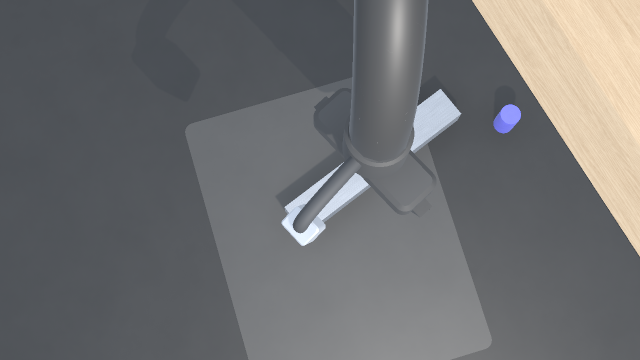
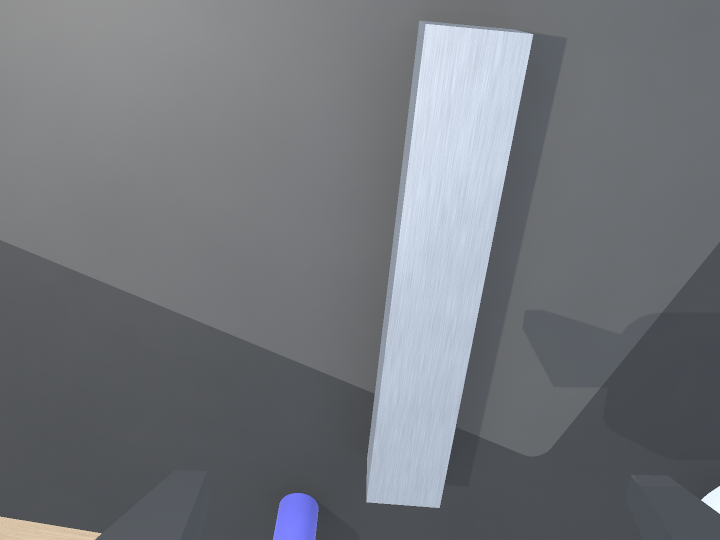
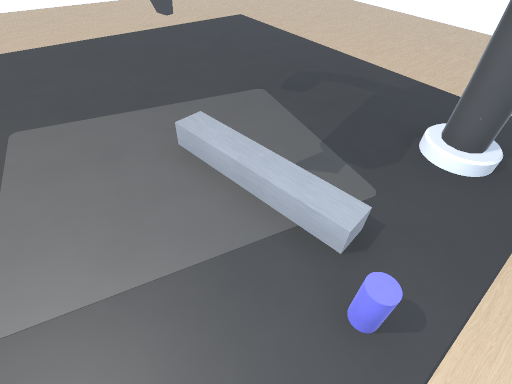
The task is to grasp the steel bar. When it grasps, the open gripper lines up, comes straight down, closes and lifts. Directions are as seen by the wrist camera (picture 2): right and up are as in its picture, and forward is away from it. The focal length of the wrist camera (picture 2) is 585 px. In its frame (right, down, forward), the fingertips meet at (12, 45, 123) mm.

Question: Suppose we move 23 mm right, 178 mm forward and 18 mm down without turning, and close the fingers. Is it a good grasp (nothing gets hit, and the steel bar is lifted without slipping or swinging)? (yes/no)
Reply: no

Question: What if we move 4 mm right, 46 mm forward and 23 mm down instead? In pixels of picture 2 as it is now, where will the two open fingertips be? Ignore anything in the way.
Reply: (263, 503) and (568, 506)

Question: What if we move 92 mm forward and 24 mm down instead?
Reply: (274, 457) and (513, 459)
